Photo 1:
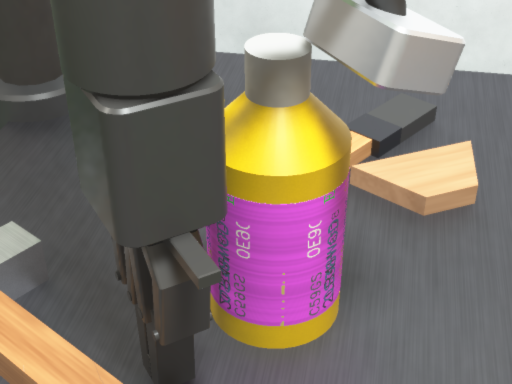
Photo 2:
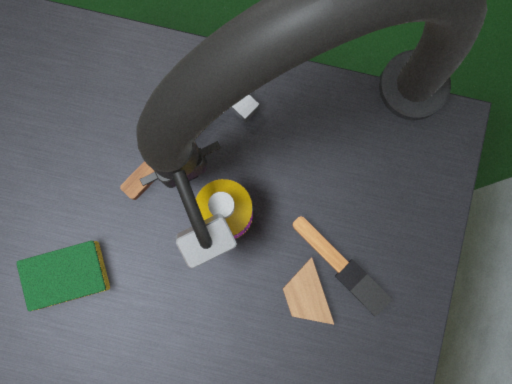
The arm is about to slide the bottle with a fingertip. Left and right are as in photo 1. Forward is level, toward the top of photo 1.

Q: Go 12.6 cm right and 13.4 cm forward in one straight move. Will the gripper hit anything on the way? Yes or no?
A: Yes
